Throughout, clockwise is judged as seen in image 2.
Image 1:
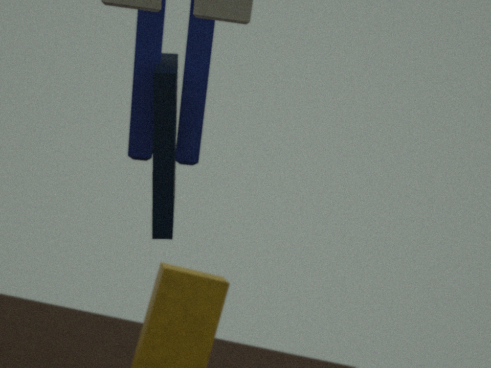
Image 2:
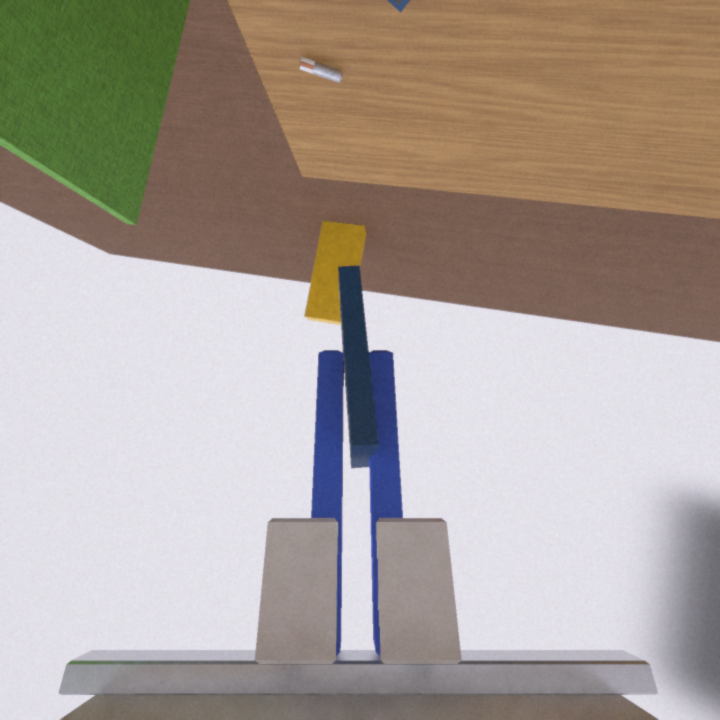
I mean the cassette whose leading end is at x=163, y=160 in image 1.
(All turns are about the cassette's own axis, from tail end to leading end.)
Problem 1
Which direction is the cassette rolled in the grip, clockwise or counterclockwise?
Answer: counterclockwise
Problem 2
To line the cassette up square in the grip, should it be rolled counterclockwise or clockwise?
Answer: clockwise
